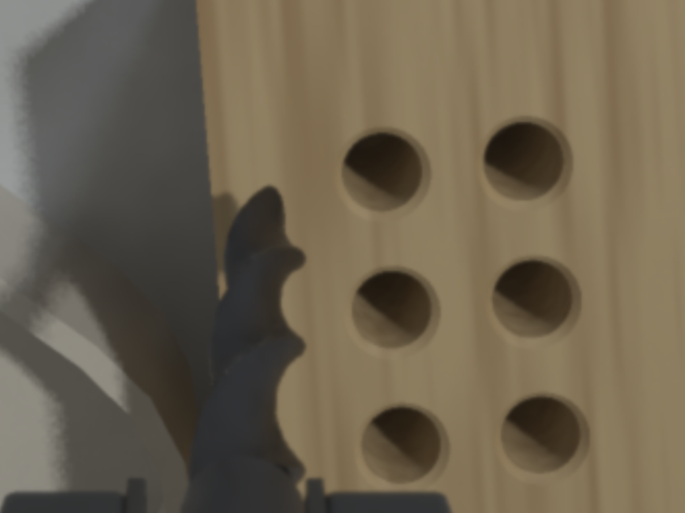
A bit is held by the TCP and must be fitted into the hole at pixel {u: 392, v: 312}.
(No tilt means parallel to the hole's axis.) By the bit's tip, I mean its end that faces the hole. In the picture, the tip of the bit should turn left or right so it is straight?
left
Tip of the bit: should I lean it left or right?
Left.
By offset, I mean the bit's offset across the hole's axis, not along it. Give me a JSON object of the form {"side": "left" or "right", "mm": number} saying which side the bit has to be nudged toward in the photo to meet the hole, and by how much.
{"side": "right", "mm": 8}
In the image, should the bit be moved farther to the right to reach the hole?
Yes
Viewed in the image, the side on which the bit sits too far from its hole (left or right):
Left
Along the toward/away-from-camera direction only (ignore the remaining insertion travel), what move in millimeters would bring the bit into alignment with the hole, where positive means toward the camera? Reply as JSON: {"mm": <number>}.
{"mm": -11}
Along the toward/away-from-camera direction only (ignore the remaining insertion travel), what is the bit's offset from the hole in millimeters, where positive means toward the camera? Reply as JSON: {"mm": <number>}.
{"mm": 11}
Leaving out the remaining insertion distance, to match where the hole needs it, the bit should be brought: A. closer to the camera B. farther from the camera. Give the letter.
B
